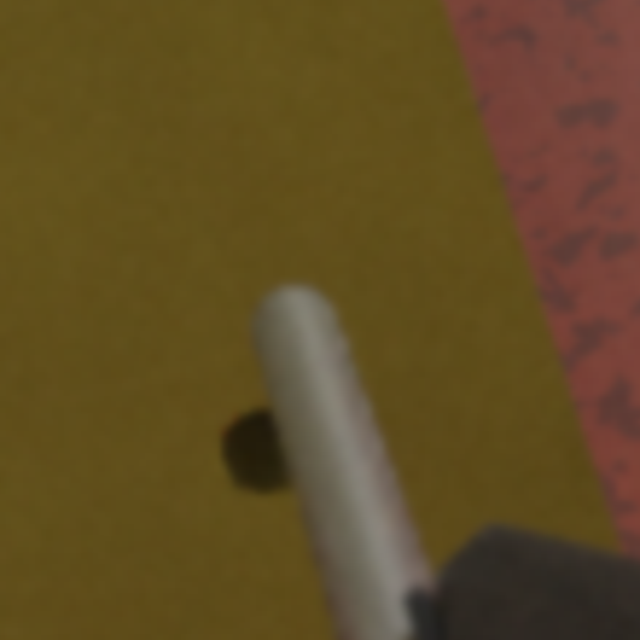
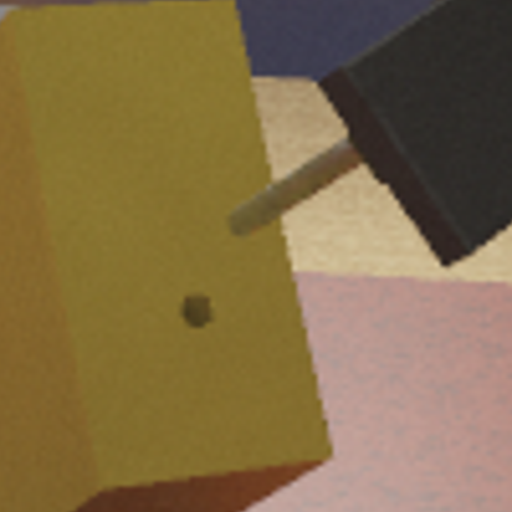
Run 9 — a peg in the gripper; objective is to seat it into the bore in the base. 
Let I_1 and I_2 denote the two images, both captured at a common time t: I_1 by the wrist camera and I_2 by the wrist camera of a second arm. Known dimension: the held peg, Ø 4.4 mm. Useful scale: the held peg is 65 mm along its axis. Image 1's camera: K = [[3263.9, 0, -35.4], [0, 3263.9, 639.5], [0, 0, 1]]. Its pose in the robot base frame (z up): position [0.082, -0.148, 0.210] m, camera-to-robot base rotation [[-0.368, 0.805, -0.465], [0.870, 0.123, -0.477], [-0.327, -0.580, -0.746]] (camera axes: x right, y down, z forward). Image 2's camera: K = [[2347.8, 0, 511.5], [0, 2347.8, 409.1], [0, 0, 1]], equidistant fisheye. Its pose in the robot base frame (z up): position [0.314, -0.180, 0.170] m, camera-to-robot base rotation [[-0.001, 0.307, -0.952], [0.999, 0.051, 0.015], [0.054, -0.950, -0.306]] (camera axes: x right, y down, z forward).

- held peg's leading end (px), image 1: (292, 326)
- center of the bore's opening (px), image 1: (265, 452)
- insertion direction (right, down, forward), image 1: [0.06, -0.33, 0.94]
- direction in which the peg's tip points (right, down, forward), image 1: [0.00, -0.38, 0.93]
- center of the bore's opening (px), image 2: (197, 310)
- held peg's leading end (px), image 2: (240, 223)
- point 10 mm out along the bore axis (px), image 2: (221, 290)
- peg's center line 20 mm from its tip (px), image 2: (300, 185)
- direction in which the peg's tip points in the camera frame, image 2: [-0.51, 0.20, 0.84]
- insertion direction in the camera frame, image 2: [-0.47, 0.26, 0.85]
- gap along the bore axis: 12 mm
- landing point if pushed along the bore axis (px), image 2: (211, 249)
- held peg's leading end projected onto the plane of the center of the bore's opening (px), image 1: (285, 274)

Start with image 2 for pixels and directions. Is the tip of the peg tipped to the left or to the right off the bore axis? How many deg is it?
3° left

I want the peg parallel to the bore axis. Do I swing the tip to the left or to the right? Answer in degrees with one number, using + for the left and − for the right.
-3

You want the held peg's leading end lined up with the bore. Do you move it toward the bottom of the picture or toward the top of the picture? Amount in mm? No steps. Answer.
10 mm down

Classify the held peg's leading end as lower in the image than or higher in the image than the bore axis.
higher

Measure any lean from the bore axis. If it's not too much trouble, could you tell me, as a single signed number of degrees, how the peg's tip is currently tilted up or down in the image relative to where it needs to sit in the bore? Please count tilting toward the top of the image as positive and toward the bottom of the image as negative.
+3°

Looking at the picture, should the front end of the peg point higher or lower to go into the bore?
lower
